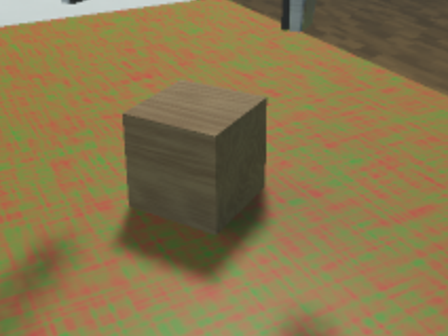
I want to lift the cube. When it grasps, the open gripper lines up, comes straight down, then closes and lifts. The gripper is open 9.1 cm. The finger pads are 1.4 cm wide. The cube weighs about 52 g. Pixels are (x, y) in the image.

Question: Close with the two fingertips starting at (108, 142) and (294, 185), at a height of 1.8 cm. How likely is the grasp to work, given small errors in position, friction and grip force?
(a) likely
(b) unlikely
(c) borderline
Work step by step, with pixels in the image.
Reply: Way in: clear.
The fingers overlap it by 2.6 cm from their tips.
Width at the pads: 4.4 cm
Once gripped, the pads press on it head-on.
Weight: about 52 g
Center of mass: (197, 151), 0.2 cm horizontally from the middle of where it's gripped
The pads can hold that.
Answer: a
